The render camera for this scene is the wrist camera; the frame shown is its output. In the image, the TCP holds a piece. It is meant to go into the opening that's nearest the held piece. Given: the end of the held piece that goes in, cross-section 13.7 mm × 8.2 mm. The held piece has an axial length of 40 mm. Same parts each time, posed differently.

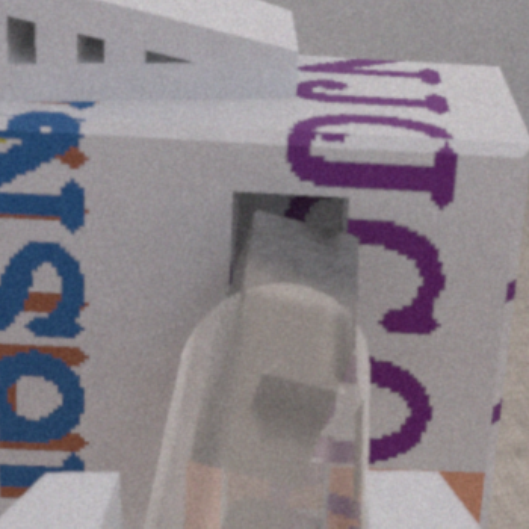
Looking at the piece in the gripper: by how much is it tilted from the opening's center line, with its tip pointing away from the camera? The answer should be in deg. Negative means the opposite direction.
-9
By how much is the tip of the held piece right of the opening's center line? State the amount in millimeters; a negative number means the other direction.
-0.2
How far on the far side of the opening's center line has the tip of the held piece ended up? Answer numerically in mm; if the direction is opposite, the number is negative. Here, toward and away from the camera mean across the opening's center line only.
0.2
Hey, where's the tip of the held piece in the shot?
(283, 288)
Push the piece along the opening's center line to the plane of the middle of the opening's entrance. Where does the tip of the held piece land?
(284, 280)
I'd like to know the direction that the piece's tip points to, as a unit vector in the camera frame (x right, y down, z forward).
[0.01, -0.47, 0.89]
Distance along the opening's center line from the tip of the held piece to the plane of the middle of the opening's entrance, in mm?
1.5 mm

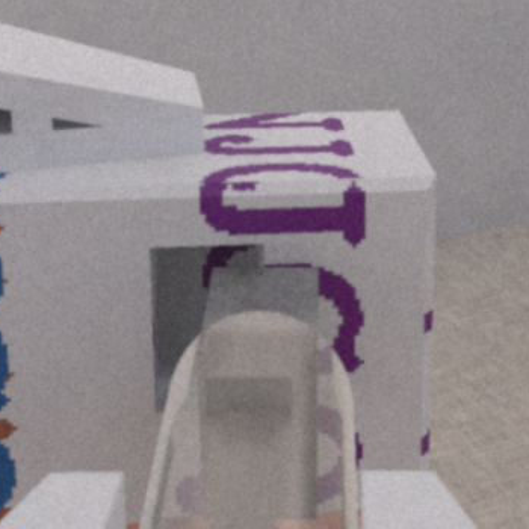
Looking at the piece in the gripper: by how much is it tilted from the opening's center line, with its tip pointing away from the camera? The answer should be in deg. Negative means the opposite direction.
-4
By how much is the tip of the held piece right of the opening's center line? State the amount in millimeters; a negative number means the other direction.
4.6
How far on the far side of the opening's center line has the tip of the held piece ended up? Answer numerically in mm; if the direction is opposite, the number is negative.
0.3
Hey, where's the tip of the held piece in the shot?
(267, 341)
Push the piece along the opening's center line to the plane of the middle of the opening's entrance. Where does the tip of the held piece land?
(265, 328)
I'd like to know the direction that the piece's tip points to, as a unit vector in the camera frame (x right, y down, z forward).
[-0.03, -0.32, 0.95]
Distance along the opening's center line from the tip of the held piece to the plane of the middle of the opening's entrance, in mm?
2.4 mm
